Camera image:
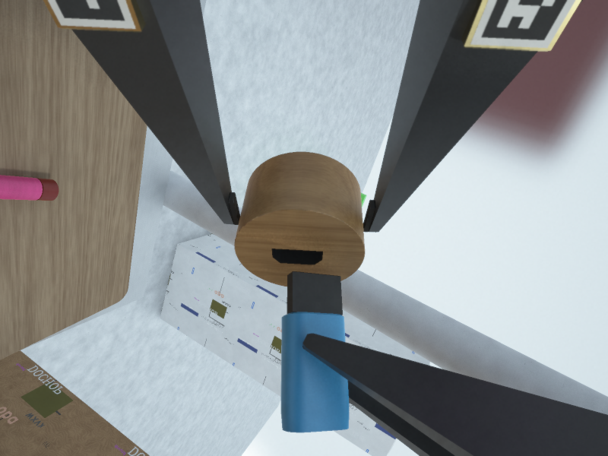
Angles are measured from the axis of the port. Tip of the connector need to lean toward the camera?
No
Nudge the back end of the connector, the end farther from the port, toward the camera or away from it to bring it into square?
Toward the camera
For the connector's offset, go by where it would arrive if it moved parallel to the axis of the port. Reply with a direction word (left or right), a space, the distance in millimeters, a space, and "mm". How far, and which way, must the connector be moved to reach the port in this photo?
left 7 mm
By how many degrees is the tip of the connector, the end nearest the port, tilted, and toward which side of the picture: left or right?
4° to the left
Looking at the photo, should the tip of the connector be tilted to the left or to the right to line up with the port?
To the right.
